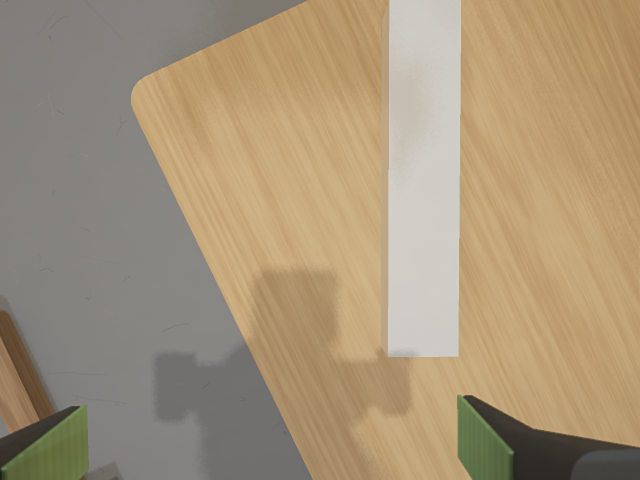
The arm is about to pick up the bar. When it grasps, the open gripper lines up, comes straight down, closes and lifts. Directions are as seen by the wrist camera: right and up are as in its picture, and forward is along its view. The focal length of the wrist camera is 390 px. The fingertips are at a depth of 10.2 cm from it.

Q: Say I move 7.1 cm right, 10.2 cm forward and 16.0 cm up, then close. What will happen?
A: The fingers miss it, and close on air.

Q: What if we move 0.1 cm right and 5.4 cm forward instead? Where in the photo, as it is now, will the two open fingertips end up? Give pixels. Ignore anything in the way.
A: (171, 368) and (412, 362)

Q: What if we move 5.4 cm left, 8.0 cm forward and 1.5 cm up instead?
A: (75, 317) and (282, 312)

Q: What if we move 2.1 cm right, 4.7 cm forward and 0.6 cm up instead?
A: (217, 357) and (468, 351)
